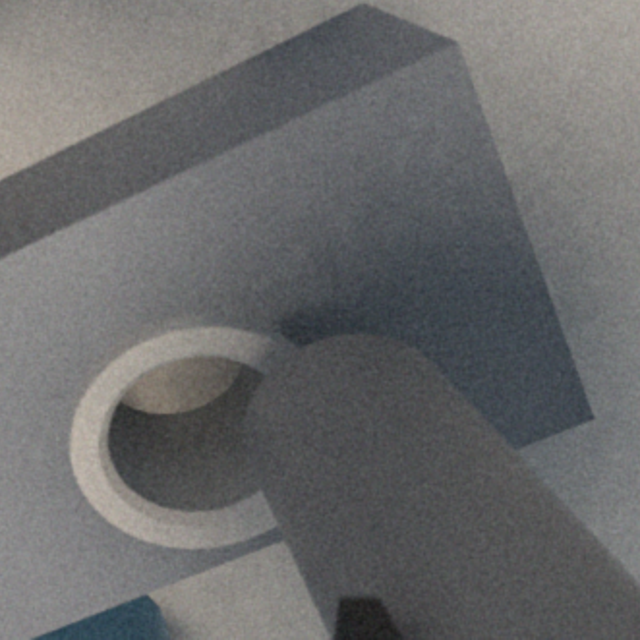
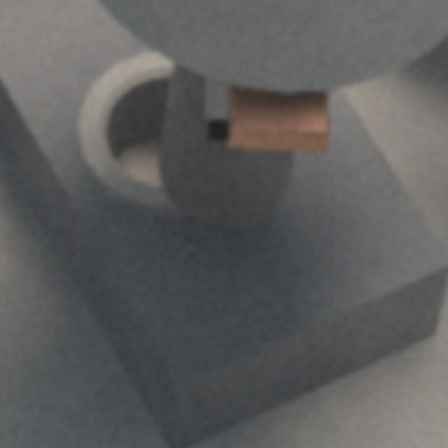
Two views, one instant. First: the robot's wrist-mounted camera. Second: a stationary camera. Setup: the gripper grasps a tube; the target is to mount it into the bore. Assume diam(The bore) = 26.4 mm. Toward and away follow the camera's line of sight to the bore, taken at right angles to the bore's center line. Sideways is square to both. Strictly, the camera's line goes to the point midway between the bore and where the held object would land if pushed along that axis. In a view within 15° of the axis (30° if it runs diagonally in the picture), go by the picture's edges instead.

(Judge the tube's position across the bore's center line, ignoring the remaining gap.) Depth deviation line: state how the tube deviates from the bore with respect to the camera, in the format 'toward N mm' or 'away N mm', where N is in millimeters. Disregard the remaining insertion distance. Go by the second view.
toward 14.4 mm
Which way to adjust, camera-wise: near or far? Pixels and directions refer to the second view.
Far.
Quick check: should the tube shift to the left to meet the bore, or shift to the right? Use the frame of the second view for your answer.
It should shift to the left.
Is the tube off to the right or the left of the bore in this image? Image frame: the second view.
The right
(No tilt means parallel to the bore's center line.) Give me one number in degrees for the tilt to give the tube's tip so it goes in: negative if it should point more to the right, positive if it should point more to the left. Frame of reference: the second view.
-2°
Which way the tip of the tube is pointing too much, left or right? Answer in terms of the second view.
It points too much to the left.
